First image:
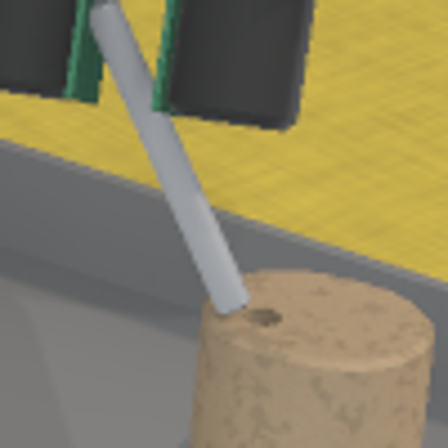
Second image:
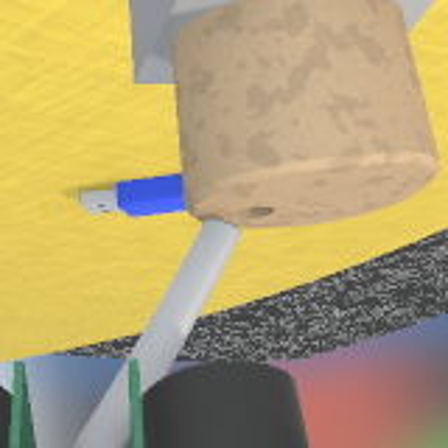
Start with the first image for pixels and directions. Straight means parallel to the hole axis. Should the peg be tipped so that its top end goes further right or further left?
right
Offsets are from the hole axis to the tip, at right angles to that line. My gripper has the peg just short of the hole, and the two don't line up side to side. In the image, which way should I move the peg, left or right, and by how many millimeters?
Right, 3.1 mm
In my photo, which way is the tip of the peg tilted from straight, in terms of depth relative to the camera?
Toward the camera
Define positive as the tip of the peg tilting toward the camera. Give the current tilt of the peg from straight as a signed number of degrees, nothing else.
7
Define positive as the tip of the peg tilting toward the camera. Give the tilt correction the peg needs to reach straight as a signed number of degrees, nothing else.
-7
